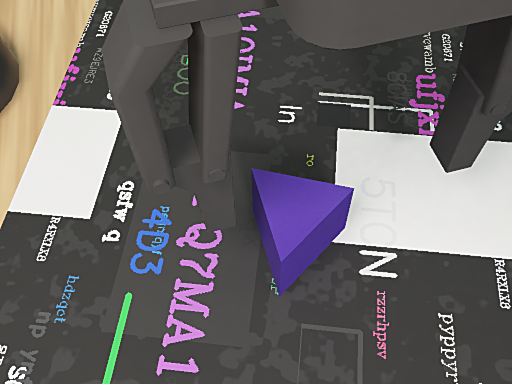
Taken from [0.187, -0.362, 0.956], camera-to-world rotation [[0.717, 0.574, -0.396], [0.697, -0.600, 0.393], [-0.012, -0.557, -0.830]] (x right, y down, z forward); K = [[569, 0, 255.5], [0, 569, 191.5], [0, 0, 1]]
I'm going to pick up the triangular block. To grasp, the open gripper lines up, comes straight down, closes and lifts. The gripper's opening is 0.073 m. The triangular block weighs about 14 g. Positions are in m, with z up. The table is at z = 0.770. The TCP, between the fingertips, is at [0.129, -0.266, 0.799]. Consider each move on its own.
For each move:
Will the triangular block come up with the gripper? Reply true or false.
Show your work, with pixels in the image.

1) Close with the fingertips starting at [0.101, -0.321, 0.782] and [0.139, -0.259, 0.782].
Open fingertips: [165, 260] and [367, 212]
Their height above the table: 0.012 m
Way in: clear.
The fingers overlap it by 0.015 m from their tips.
Width at the pads: 0.031 m
Once gripped, the pads press on it head-on.
Weight: about 14 g
Center of mass: [293, 224], 0.005 m horizontally from the middle of where it's gripped
The pads can hold that.
Answer: true

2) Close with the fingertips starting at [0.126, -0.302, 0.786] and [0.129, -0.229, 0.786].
Open fingertips: [257, 262] and [397, 143]
Their height above the table: 0.016 m
Way in: clear.
The fingers overlap it by 0.011 m from their tips.
Width at the pads: 0.032 m
Once gripped, the pads press on it head-on.
Weight: about 14 g
Center of mass: [293, 224], 0.004 m horizontally from the middle of where it's gripped
The pads can hold that.
Answer: true

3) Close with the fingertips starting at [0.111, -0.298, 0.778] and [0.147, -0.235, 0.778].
Open fingertips: [234, 239] and [423, 192]
Their height above the table: 0.008 m
Way in: clear.
The fingers overlap it by 0.019 m from their tips.
Width at the pads: 0.031 m
Once gripped, the pads press on it head-on.
Weight: about 14 g
Center of mass: [293, 224], 0.006 m horizontally from the middle of where it's gripped
The pads can hold that.
Answer: true
